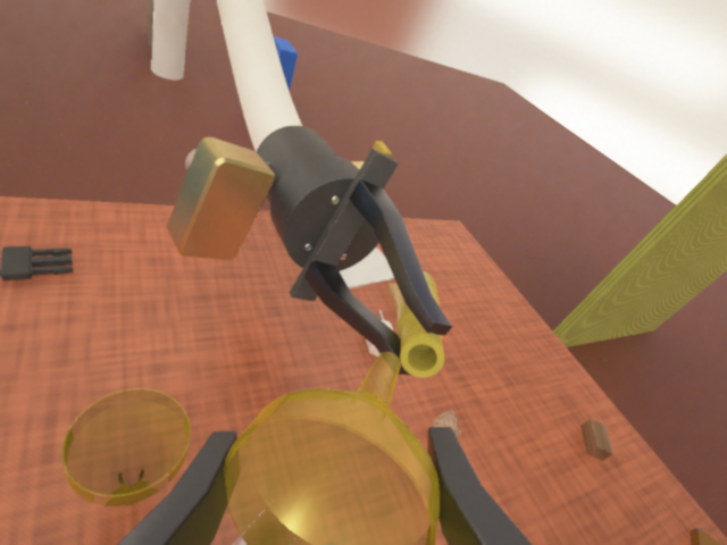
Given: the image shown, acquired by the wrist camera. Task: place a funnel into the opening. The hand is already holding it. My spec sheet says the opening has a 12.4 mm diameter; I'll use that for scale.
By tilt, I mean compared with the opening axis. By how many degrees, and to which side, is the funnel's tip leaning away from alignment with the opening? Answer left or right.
9 degrees, right
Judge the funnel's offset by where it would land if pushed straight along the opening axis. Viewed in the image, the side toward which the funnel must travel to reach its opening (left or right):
Right
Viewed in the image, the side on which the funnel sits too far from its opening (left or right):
Left
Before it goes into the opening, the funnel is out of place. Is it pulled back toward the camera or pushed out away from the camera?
Pulled back
